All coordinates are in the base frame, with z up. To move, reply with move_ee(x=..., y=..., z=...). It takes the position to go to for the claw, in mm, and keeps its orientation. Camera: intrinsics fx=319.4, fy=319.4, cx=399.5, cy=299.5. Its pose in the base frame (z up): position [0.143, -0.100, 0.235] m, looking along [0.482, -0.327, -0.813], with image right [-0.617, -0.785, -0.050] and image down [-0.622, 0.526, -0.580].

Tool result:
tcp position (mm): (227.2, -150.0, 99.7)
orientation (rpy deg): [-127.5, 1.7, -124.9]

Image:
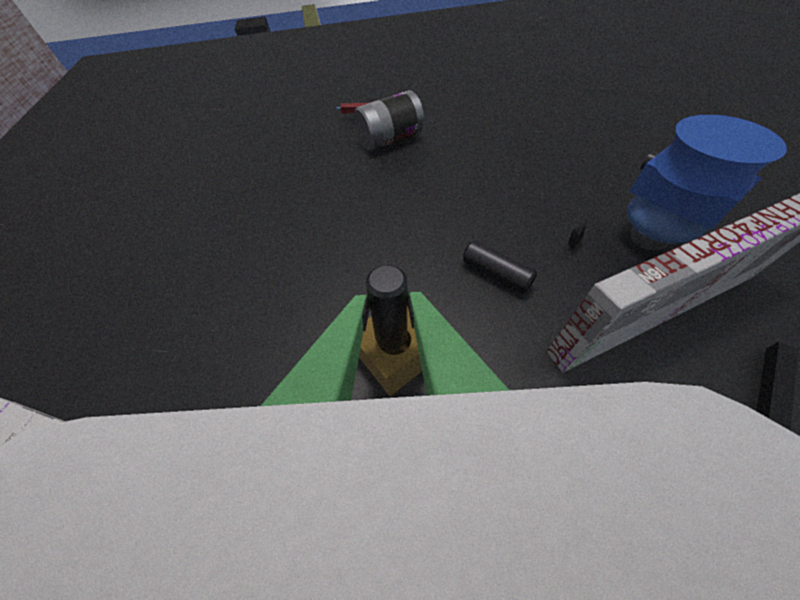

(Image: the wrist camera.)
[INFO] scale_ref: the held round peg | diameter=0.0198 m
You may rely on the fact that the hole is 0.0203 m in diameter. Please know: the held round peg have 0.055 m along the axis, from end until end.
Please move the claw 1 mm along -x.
move_ee(x=226.2, y=-150.0, z=99.7)
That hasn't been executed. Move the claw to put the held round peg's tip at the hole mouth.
move_ee(x=224.8, y=-150.6, z=98.5)
